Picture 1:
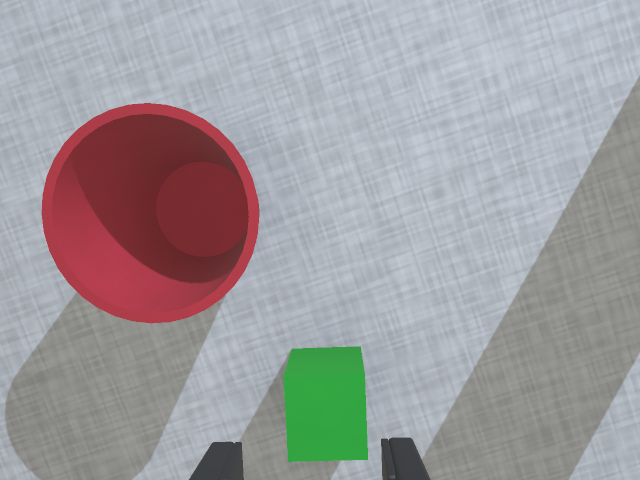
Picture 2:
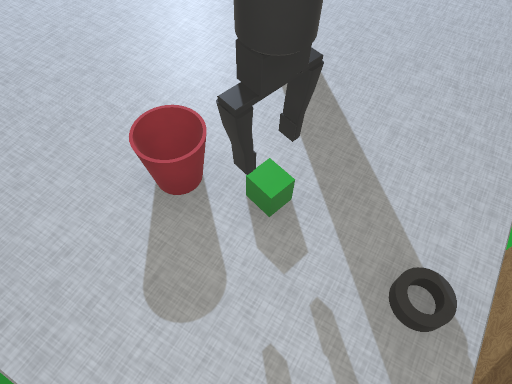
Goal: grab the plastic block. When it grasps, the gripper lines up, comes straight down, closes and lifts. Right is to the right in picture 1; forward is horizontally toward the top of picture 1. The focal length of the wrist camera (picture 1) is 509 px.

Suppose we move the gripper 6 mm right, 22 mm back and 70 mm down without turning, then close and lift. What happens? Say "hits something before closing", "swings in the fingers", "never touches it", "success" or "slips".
success

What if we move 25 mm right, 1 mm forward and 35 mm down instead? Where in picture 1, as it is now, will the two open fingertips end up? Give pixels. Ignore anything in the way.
(323, 418) and (438, 415)

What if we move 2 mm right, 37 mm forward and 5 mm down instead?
(251, 351) and (388, 347)

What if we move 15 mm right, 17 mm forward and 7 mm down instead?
(289, 409) and (424, 406)

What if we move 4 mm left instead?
(231, 468) and (369, 464)

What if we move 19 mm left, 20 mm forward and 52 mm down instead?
(220, 357) and (325, 354)
